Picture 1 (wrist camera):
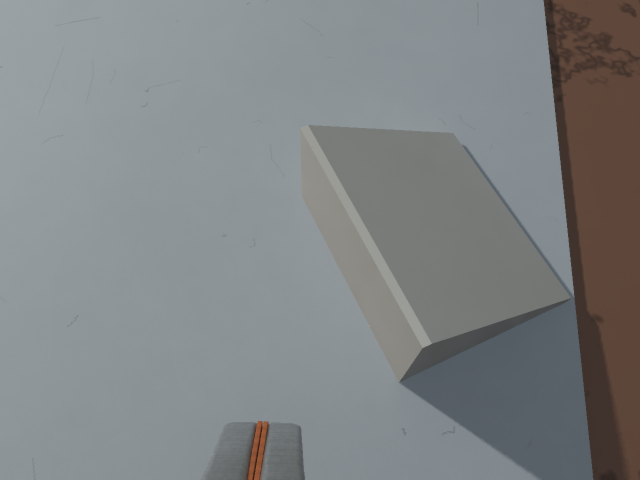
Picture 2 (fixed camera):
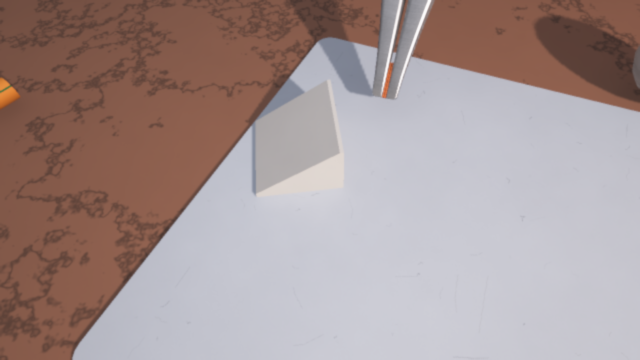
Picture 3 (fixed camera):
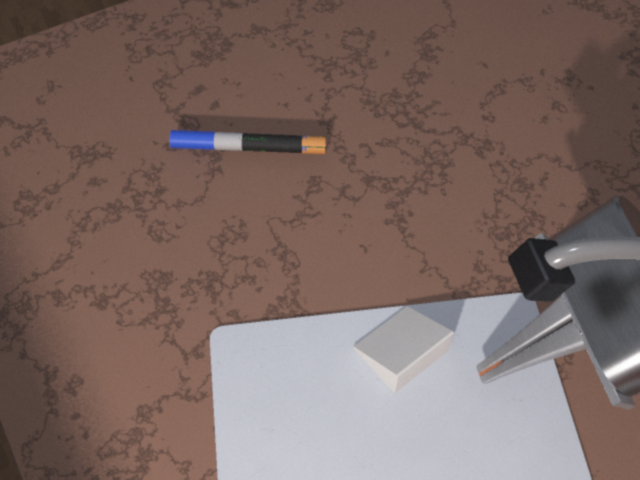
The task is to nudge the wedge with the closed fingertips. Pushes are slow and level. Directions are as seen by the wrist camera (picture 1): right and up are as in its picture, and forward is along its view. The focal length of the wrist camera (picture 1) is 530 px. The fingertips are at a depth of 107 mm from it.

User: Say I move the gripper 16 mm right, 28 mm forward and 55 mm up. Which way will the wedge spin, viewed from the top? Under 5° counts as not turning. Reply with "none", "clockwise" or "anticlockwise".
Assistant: clockwise
